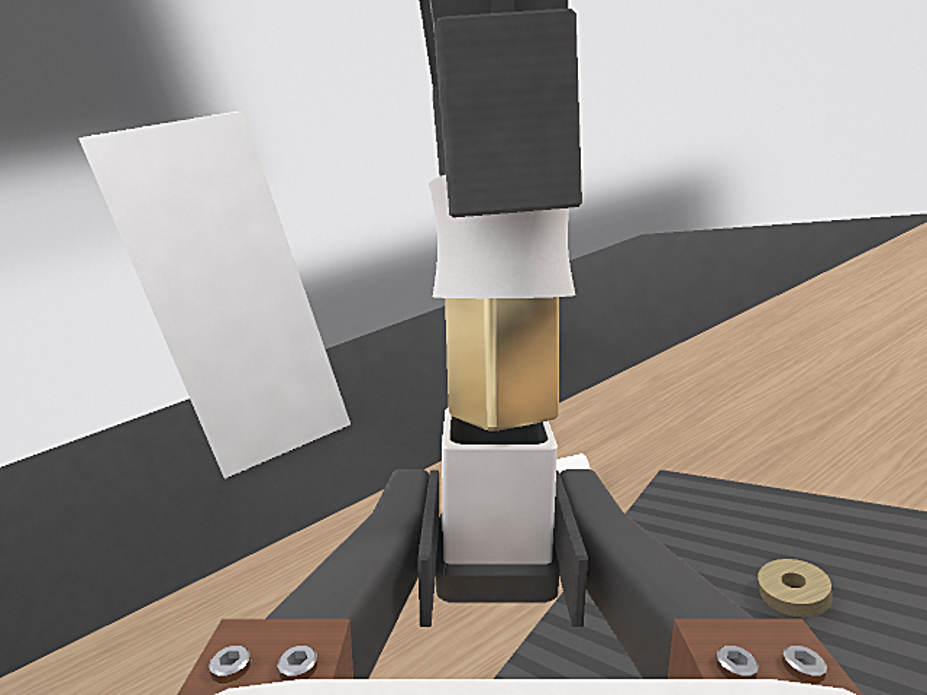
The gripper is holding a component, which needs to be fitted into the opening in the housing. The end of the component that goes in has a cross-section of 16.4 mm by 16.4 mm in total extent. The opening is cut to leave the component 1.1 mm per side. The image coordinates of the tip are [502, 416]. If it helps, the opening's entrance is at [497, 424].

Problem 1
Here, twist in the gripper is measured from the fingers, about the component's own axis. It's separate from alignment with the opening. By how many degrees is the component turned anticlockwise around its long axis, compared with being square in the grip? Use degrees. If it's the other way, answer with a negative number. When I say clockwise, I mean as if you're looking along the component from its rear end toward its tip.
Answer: 28
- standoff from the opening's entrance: 2.8 mm

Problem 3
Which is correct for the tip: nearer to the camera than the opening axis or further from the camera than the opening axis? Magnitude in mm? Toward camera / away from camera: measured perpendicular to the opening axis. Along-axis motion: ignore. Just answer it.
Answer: 2.4 mm nearer
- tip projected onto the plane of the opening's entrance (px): [502, 429]

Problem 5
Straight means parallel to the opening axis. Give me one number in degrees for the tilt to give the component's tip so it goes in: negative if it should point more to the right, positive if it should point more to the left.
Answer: +2°

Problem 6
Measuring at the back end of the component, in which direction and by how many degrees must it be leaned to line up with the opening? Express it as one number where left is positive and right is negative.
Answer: -2°

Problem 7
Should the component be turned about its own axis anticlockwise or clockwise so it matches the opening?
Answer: clockwise

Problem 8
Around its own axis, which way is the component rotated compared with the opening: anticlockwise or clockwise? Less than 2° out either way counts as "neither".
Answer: anticlockwise
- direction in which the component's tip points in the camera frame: [0.02, 0.99, 0.14]

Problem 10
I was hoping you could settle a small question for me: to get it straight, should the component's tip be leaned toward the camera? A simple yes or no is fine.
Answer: No

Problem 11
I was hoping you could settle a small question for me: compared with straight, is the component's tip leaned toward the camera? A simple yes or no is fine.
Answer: Yes
